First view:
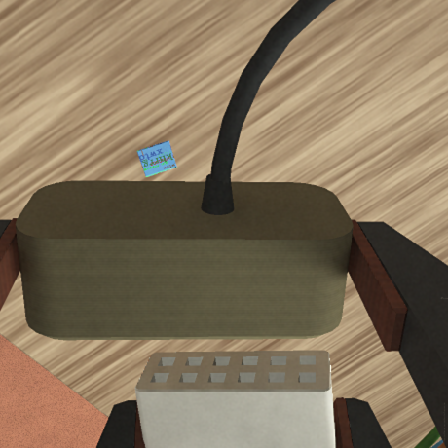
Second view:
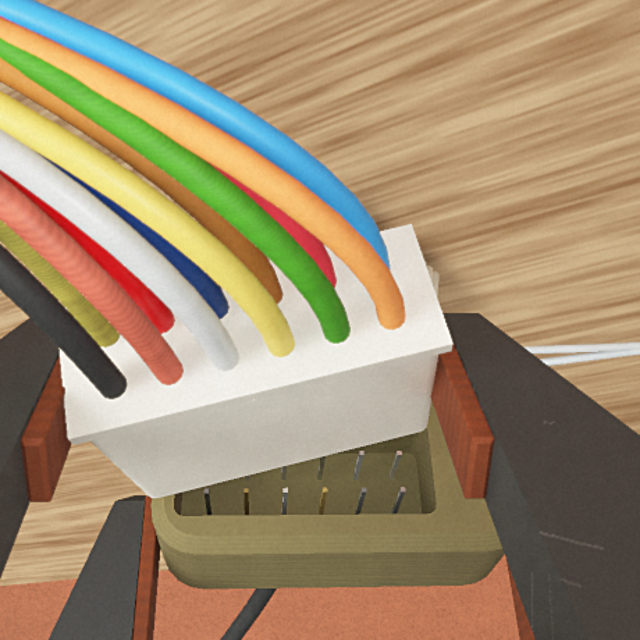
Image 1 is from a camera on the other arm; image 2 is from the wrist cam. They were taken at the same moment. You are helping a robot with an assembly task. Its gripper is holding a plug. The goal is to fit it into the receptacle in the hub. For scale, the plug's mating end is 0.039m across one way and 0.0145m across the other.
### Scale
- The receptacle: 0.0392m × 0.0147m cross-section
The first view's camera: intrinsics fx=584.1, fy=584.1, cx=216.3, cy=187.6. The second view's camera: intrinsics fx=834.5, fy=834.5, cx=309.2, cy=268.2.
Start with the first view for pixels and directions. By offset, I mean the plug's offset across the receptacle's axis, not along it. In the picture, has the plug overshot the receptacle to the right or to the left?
It has overshot to the right.
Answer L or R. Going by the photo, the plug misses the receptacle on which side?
R
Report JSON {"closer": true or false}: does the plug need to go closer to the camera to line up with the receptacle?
{"closer": true}
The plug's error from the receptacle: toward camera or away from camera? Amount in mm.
Away from camera, 1.6 mm.
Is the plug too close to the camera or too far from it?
Too far
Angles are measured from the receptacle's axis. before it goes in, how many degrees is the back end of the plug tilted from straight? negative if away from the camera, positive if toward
+7°
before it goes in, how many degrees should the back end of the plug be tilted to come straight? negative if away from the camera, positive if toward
-7°
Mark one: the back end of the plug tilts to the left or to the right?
right
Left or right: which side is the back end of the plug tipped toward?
Right
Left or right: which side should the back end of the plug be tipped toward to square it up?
Left
